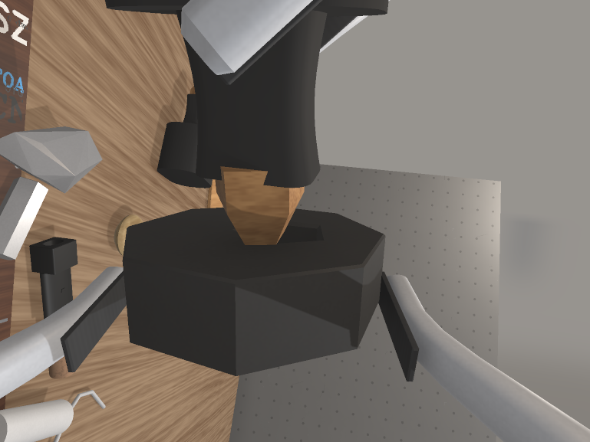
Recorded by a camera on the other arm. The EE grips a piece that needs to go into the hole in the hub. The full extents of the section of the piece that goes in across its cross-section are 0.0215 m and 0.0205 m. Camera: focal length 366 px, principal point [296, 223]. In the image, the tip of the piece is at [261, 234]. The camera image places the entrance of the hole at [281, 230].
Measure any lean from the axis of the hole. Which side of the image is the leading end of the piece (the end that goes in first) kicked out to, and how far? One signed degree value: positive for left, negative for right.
-2°
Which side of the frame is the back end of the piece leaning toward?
Left
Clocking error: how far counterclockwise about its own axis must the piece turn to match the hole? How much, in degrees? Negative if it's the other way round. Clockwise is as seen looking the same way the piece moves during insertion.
+15
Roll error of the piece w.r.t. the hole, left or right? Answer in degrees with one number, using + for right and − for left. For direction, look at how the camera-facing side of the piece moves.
-15
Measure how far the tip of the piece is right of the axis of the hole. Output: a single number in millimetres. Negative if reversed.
-5.4
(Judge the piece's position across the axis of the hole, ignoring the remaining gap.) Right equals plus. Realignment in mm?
5.4 mm
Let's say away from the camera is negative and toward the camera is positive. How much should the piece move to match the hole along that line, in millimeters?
-9.1 mm
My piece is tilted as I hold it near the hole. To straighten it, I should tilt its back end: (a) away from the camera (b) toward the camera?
a
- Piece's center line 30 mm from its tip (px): [256, 111]
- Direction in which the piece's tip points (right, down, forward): [-0.01, 0.89, 0.46]
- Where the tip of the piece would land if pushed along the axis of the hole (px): [261, 240]
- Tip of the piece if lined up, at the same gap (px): [282, 225]
